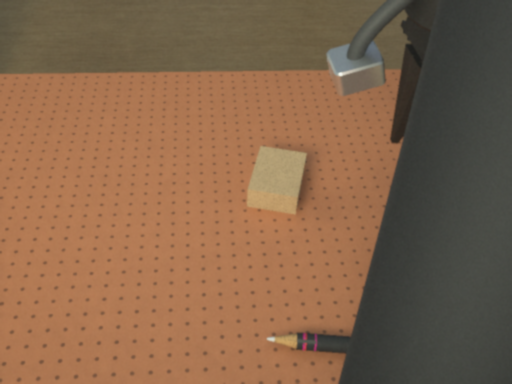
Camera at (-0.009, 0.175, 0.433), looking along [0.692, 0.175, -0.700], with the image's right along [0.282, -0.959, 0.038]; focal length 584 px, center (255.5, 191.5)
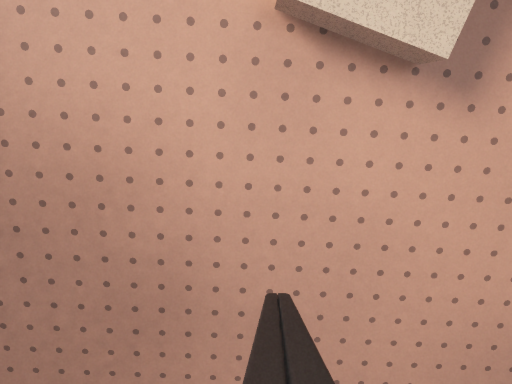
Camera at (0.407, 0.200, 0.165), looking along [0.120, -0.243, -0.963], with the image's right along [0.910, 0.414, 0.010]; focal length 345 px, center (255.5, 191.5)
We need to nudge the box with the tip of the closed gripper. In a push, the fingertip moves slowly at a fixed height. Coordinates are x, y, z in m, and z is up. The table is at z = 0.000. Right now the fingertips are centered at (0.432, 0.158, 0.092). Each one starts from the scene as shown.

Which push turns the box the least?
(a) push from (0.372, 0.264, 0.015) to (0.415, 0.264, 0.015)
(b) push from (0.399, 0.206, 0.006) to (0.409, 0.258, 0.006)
(a)

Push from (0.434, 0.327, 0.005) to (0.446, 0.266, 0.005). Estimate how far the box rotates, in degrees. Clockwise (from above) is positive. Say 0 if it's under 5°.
31

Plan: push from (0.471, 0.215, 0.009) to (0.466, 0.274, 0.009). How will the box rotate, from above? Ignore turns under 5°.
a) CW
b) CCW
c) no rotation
b

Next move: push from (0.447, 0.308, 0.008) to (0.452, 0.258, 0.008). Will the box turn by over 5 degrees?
Yes

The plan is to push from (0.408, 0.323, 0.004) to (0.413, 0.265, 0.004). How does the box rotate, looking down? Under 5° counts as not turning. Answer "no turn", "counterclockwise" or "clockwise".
counterclockwise

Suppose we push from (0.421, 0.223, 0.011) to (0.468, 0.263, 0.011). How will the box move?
It slides, and turns counterclockwise by about 25° (seen from above).

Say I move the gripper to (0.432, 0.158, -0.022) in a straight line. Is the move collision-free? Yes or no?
No

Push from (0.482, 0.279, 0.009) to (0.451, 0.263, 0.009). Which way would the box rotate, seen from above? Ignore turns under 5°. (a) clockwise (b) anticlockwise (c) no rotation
a
